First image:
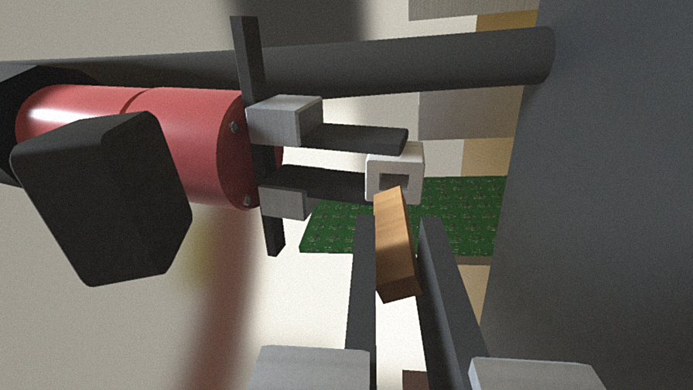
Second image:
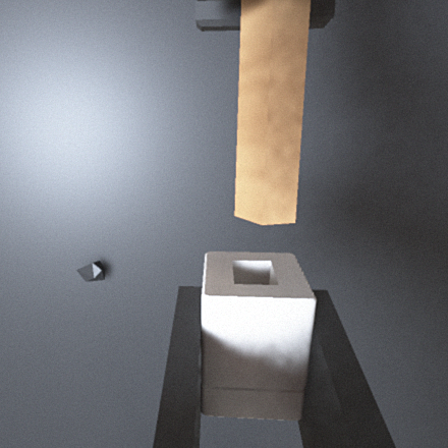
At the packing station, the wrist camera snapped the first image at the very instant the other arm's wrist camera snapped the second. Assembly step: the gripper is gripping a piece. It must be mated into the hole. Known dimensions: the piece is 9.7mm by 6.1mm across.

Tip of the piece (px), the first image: [389, 197]
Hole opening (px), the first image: [393, 182]
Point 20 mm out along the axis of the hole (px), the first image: [390, 209]
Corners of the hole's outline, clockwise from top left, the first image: [379, 172], [409, 174], [407, 192], [378, 190]
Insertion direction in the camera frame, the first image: [0.18, -0.46, 0.87]
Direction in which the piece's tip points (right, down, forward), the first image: [0.07, -0.46, 0.88]
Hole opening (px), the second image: [253, 272]
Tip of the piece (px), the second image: [263, 219]
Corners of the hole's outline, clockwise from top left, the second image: [232, 260], [270, 261], [278, 285], [234, 284]
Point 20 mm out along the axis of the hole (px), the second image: [260, 159]
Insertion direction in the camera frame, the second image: [0.01, 0.94, 0.35]
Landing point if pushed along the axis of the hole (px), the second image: [260, 274]
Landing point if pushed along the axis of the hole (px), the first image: [391, 184]
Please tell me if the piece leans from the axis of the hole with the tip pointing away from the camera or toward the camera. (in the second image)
Toward
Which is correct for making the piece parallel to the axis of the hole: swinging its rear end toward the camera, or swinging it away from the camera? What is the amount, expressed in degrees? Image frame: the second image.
Toward, 6°
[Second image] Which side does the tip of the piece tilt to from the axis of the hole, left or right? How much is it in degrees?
Right, 1°
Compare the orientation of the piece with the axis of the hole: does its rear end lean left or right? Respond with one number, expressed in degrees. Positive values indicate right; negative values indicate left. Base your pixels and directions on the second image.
-1
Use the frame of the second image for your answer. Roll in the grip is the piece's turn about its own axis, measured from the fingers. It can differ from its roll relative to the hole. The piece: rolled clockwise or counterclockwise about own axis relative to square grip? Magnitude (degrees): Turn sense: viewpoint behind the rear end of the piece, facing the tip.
Counterclockwise, 24°
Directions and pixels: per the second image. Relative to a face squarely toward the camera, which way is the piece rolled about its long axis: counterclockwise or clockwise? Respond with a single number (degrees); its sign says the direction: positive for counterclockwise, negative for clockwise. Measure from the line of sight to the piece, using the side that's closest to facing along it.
30
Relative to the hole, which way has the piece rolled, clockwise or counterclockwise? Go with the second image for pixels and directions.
Counterclockwise
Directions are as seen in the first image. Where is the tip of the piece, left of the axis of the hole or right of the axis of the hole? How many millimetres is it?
Left, 1 mm
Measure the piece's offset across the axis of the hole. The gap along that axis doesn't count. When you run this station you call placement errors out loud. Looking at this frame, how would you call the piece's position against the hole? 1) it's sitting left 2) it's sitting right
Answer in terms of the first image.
1
